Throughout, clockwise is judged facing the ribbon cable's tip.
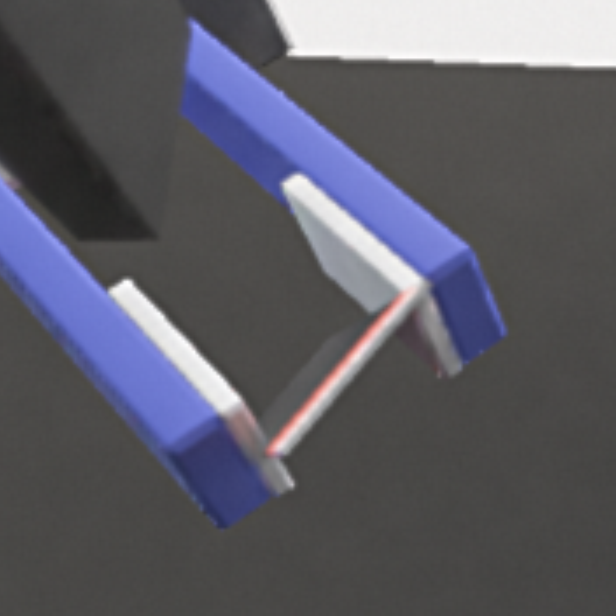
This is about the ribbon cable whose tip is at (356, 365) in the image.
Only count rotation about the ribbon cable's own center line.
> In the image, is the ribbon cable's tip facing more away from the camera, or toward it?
Toward

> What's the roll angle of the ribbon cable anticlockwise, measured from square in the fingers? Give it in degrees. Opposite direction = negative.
15
